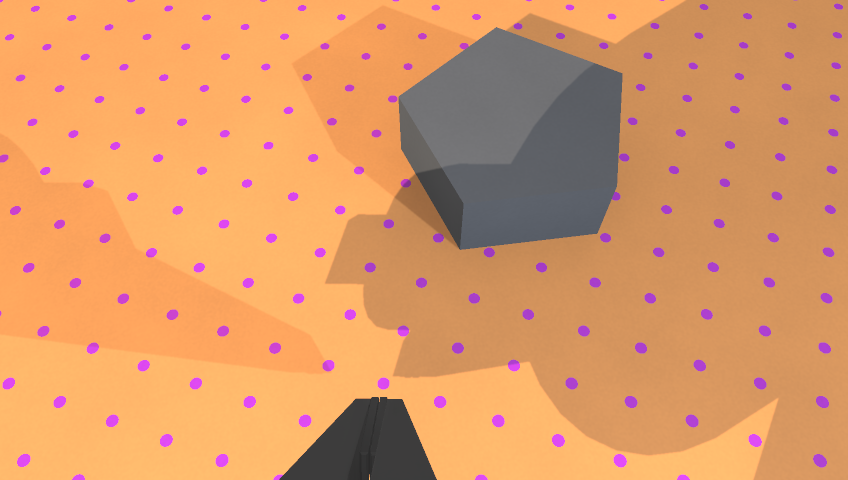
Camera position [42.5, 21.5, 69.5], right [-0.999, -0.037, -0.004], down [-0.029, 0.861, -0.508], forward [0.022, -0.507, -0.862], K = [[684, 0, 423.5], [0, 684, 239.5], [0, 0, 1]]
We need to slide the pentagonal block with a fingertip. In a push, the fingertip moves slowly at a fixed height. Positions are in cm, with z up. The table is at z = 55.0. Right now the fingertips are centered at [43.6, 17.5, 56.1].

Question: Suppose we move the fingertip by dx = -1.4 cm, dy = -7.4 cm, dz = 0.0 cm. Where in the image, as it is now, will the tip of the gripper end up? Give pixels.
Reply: [456, 122]

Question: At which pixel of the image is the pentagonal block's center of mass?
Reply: [514, 140]

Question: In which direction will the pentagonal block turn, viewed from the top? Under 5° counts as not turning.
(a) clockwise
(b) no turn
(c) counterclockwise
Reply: a
